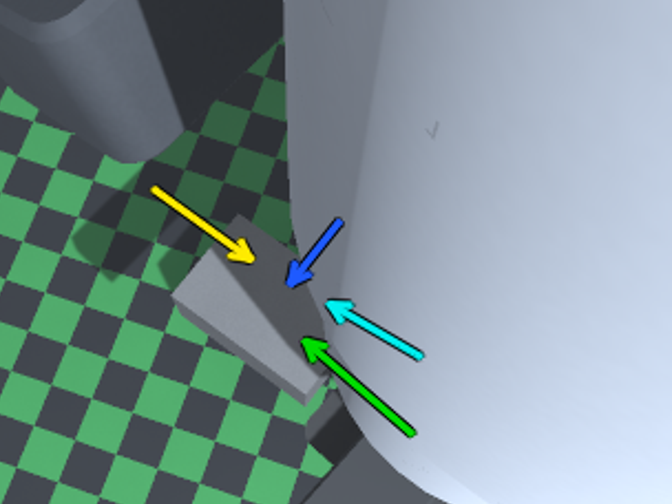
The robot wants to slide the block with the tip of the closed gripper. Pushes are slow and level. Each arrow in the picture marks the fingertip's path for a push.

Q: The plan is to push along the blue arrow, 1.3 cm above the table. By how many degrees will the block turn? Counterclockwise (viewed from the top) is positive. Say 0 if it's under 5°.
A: 0

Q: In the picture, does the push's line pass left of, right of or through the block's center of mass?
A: Through it

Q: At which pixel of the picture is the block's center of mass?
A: [272, 311]

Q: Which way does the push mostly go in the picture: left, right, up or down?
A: down
